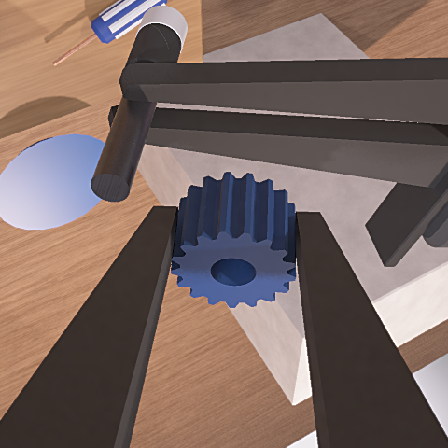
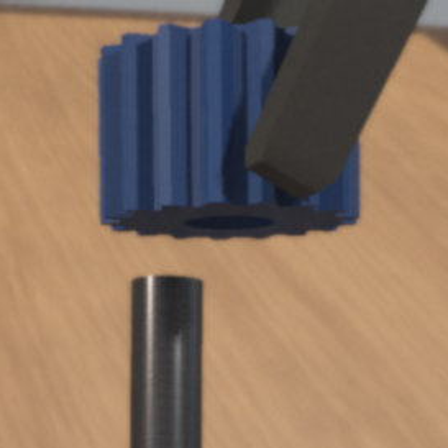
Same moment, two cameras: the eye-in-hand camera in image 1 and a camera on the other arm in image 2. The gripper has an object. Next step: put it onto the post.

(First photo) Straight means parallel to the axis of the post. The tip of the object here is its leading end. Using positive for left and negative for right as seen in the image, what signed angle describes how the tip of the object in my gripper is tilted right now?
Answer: 4°

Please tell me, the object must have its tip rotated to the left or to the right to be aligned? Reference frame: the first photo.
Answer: To the right.

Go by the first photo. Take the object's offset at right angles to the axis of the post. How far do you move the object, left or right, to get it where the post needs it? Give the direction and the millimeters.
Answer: 29.6 mm left

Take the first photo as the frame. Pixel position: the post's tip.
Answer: (110, 188)

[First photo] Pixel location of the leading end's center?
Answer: (237, 212)

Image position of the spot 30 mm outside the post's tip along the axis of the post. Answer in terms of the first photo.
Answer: (75, 292)

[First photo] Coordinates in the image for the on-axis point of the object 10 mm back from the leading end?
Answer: (234, 246)

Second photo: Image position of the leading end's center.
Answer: (229, 222)

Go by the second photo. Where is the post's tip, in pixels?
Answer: (167, 281)

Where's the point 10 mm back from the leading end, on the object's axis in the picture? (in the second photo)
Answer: (228, 125)

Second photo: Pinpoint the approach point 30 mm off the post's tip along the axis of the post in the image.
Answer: (168, 45)

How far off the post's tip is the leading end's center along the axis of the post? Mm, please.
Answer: 1.1 mm

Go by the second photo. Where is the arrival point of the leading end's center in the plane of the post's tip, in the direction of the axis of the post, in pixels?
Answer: (229, 233)

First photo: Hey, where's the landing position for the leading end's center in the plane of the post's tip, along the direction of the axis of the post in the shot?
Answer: (237, 209)
